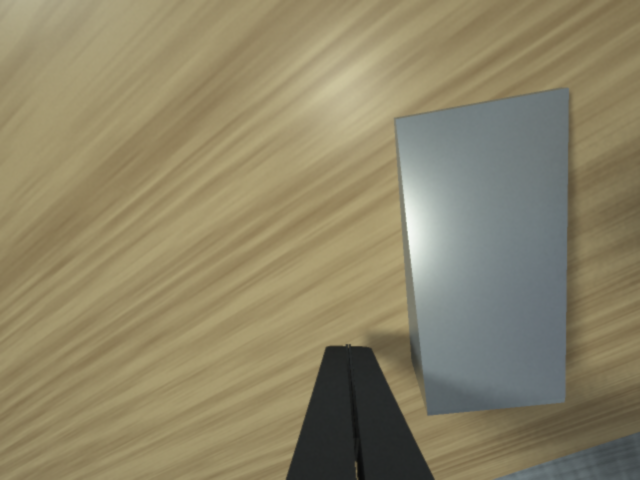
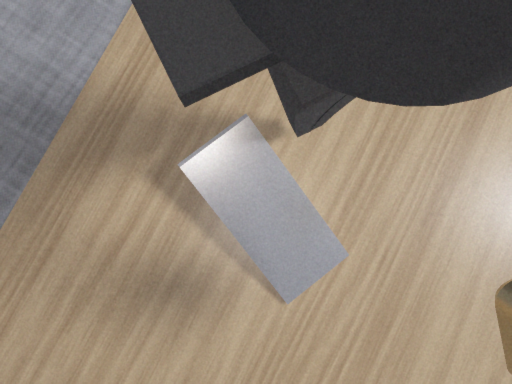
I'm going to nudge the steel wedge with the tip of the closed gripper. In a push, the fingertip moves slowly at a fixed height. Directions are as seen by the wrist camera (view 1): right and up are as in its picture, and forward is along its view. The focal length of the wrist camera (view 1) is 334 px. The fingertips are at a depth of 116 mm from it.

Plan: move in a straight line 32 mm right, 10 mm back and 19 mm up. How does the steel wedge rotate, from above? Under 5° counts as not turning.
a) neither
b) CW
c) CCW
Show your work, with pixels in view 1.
The push goes from [347, 354] to [450, 306].
In view 1, it goes mostly right.
The center of mass is at [479, 297]. Projected to the push's height, it's at [486, 307].
The push's line passes above the center of mass.
Pushing right, above the center of mass, turns it clockwise.
Answer: b
